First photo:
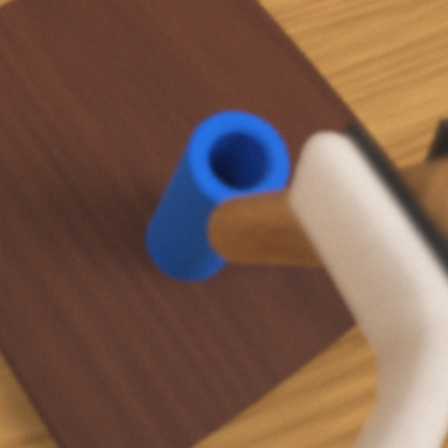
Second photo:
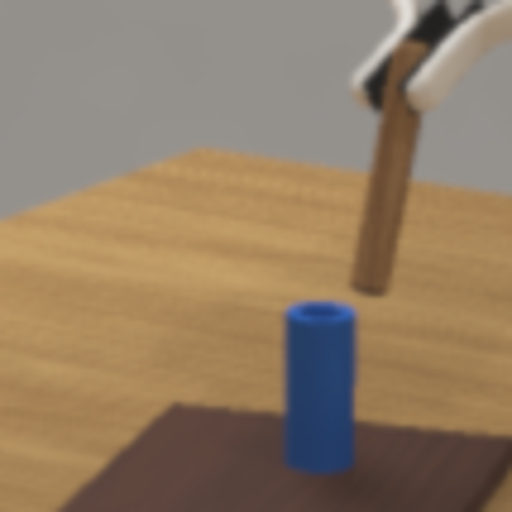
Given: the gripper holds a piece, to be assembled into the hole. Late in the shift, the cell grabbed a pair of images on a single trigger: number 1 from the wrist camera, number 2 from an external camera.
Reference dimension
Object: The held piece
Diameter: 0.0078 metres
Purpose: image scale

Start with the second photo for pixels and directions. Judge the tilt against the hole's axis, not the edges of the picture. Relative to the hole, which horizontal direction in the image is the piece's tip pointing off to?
Left
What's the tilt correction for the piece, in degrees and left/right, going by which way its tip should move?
10° right
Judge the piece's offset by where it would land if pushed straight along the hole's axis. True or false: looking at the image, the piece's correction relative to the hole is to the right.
False
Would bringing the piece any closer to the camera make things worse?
No
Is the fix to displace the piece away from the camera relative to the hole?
No
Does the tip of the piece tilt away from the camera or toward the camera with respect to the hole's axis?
toward
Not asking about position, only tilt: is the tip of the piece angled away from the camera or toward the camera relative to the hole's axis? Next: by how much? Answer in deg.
toward, 17°
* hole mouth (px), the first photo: (239, 158)
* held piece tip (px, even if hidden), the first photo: (234, 229)
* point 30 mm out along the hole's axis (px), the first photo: (313, 28)
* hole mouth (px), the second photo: (320, 310)
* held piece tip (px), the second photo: (367, 295)
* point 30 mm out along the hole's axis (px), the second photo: (322, 156)
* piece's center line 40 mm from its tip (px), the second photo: (406, 89)
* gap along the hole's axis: 2 mm
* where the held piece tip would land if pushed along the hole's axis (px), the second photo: (367, 304)
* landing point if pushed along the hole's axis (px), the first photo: (230, 234)
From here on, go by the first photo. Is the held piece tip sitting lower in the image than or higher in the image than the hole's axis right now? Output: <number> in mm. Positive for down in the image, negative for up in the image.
10
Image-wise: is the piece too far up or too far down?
Too far down
